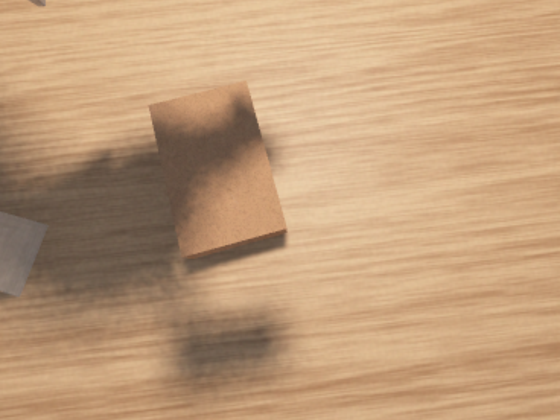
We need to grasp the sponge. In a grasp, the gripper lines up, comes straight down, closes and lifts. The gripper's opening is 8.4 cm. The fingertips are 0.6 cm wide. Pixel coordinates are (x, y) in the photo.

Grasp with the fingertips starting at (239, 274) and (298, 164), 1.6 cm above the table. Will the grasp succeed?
No
